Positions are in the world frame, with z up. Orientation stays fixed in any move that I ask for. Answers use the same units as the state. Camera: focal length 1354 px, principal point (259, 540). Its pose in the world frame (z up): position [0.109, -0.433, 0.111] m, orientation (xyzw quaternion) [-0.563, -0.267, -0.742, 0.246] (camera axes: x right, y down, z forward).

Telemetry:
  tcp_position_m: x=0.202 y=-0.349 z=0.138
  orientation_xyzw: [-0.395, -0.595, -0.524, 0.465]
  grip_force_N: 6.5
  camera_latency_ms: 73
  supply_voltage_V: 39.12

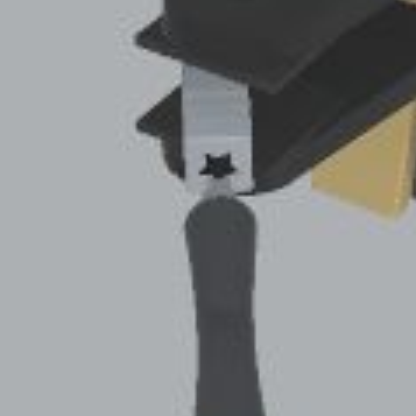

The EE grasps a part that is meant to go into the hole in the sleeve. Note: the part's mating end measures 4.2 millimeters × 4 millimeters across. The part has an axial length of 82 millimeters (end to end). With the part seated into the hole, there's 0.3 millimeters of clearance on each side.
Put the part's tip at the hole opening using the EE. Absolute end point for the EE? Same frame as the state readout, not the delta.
x=0.204 y=-0.342 z=0.139
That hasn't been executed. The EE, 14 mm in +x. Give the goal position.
x=0.216 y=-0.349 z=0.138
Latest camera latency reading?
73 ms
